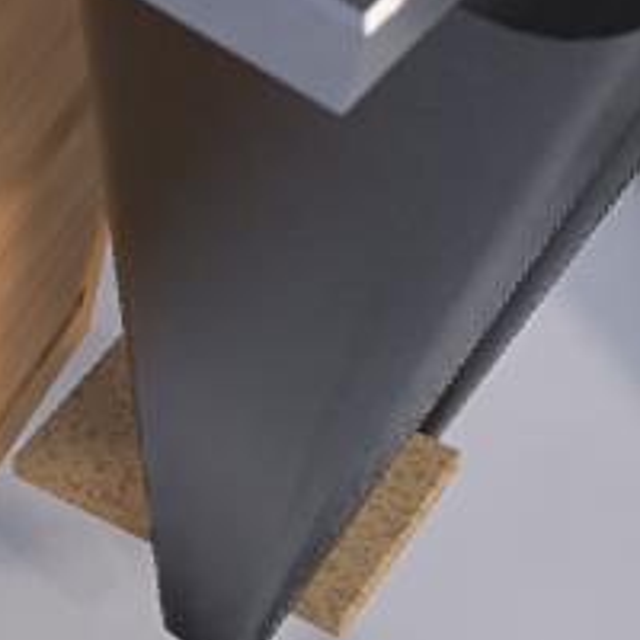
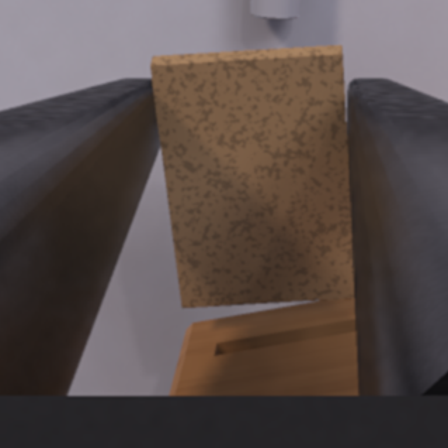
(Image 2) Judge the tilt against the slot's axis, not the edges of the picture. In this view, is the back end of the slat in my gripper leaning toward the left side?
No
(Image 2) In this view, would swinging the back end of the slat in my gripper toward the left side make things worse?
No
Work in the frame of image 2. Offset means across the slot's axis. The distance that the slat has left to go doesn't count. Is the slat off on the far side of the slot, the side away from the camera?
Yes
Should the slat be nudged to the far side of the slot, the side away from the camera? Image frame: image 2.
No
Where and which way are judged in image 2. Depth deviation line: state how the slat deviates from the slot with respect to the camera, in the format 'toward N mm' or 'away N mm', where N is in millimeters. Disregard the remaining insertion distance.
away 5.4 mm
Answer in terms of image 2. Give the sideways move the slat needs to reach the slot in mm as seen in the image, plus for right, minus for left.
+4.1 mm
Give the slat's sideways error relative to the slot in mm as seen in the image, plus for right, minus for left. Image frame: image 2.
-4.1 mm
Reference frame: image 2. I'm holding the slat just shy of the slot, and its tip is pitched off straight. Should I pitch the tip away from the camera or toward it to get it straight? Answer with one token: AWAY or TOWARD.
TOWARD
